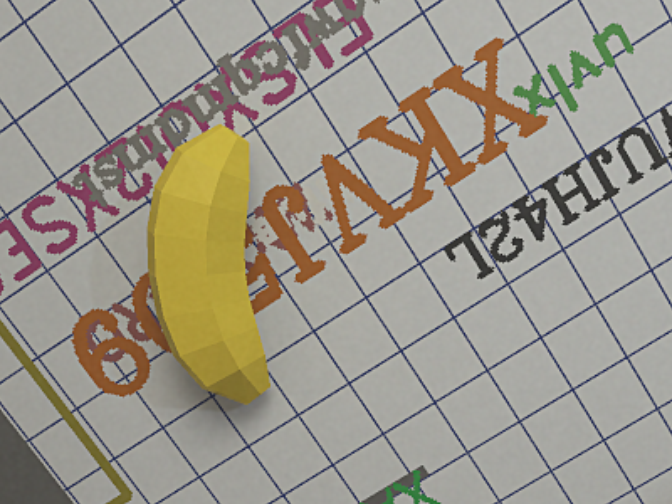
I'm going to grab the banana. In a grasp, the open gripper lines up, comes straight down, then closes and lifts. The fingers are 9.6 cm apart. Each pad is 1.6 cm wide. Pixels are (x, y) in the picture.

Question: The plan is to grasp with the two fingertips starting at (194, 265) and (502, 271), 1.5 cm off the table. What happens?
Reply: A finger hits the banana on the way in.
